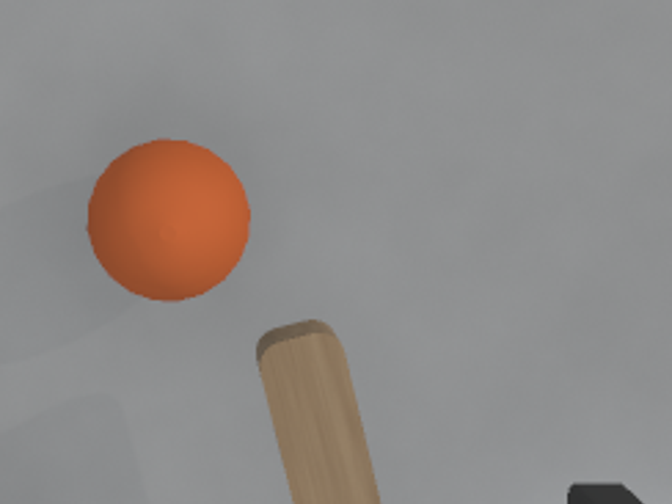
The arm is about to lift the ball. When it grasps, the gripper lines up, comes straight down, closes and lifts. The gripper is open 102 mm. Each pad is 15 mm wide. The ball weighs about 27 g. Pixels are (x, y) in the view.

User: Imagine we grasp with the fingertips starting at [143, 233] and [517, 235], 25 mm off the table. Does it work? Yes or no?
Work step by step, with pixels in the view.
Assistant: Way in: a finger hits the ball at [138, 235].
Answer: No
